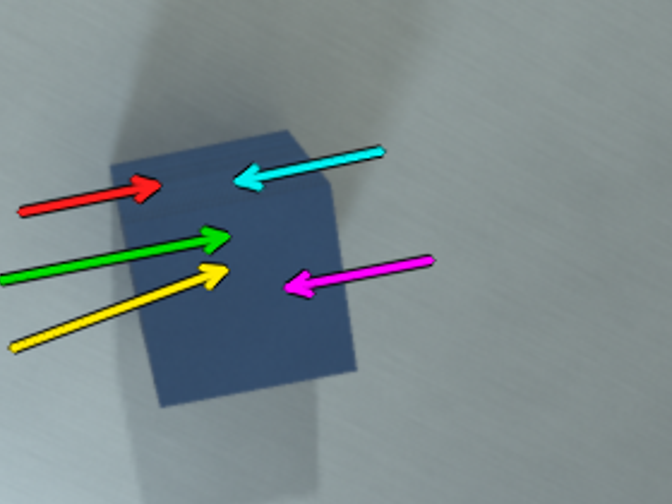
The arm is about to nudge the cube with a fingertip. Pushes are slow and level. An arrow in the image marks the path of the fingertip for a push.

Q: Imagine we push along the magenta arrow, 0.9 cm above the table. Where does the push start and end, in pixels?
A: From [429, 260] to [289, 287]

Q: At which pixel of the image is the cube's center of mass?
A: [226, 262]

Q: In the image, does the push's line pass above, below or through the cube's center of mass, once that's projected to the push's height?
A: Below it

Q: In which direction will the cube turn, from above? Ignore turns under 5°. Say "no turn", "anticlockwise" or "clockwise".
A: clockwise
